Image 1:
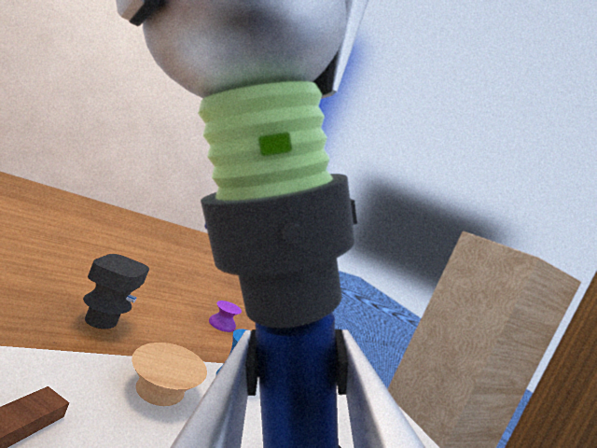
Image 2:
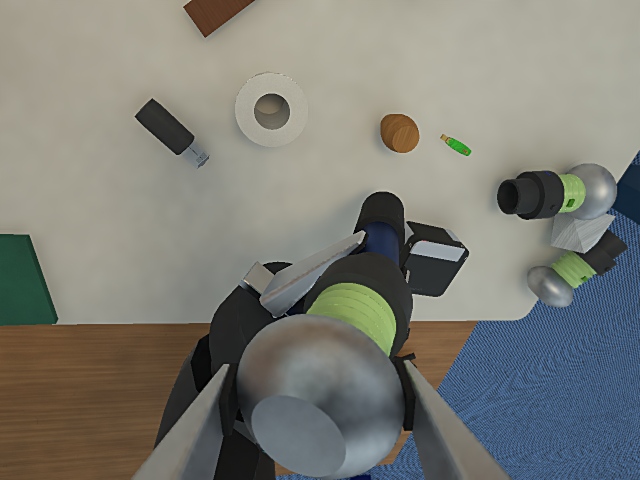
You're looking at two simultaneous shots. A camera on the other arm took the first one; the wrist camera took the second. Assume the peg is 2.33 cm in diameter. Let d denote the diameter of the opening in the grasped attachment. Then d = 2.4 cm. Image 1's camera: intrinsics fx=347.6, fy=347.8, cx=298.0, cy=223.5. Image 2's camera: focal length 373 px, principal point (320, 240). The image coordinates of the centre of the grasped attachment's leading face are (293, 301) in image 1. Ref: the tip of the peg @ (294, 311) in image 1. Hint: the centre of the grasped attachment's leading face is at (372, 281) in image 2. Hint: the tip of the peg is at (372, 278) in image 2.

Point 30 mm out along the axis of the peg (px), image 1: (289, 209)
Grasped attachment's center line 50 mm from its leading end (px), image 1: (263, 125)
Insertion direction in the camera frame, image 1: [0.04, 0.99, 0.14]
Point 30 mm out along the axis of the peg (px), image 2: (368, 313)
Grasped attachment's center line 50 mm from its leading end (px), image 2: (340, 347)
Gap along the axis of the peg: 3 mm
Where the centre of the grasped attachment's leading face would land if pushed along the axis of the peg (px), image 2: (373, 278)
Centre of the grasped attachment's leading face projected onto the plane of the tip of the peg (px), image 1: (294, 311)

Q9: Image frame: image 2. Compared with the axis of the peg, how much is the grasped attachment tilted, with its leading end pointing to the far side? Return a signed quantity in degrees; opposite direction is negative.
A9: -1

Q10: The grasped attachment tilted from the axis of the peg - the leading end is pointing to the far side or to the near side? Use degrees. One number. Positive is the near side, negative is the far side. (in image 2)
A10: +1

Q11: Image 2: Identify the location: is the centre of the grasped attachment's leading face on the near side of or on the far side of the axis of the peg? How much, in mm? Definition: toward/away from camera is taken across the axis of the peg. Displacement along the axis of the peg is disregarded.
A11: 0 mm

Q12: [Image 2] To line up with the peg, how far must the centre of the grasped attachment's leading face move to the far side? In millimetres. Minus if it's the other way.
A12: 0

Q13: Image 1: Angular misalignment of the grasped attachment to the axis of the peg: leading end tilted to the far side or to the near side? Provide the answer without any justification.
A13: Far side

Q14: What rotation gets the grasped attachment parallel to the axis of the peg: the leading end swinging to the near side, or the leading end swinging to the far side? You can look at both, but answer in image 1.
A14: Near side
